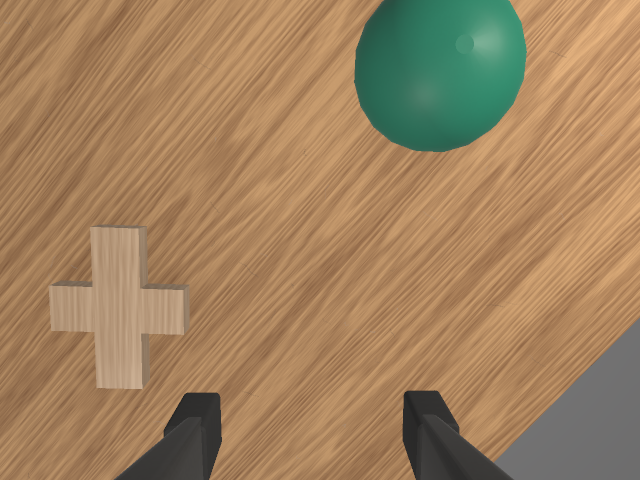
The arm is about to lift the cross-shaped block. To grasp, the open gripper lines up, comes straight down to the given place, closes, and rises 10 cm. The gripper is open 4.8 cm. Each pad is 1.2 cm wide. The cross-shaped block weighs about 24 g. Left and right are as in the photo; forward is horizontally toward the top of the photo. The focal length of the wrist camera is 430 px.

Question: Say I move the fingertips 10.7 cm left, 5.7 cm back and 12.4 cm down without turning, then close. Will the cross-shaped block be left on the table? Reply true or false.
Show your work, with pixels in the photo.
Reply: Open fingertips: (80, 390) and (165, 389)
Their height above the table: 0.8 cm
Way in: clear.
The fingers overlap it by 0.3 cm from their tips.
Width at the pads: 2.4 cm
Once gripped, the pads press on it head-on.
Weight: about 24 g
Center of mass: (121, 307), 4.4 cm horizontally from the middle of where it's gripped
The pads can hold that.
Answer: false
